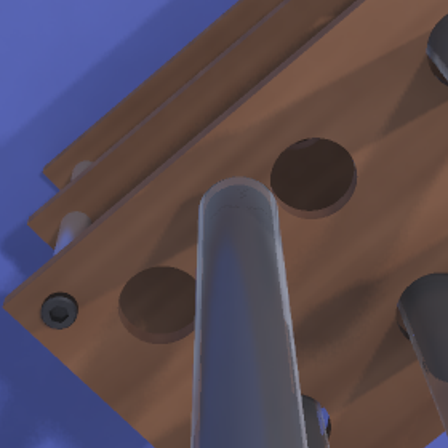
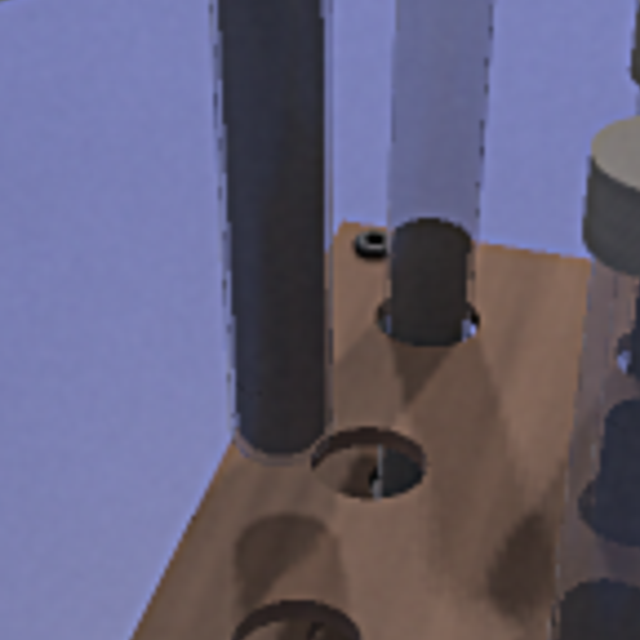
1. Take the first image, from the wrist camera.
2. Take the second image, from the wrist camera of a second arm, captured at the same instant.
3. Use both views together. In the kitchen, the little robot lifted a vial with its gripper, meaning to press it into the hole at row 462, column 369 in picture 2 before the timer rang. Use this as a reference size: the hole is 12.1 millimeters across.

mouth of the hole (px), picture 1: (313, 178)
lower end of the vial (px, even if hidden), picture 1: (238, 209)
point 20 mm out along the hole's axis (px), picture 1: (335, 249)
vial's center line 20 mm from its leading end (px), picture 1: (241, 294)
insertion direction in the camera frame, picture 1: [-0.10, -0.23, 0.97]
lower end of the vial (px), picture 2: (282, 436)
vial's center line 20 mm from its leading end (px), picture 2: (277, 267)
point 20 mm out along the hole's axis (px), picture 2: (375, 300)
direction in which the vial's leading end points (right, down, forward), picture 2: [-0.03, 0.78, 0.62]
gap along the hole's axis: 8.1 mm
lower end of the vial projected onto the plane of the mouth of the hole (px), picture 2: (282, 500)
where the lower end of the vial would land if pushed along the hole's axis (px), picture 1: (234, 183)
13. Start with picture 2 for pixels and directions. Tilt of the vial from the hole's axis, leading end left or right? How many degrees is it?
right, 1°
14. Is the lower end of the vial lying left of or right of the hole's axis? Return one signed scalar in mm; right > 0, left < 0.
-8.8
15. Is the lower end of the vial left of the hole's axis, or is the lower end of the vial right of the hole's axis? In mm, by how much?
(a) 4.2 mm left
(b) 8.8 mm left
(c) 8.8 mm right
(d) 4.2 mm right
b
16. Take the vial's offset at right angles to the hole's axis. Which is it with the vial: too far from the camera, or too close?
Too close to the camera, 6.4 mm.
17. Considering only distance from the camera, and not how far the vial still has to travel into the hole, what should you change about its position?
Move it farther from the camera
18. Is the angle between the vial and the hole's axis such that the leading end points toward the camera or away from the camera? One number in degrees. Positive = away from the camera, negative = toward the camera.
2
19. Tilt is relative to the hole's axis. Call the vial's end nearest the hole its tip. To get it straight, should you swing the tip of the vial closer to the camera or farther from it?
closer
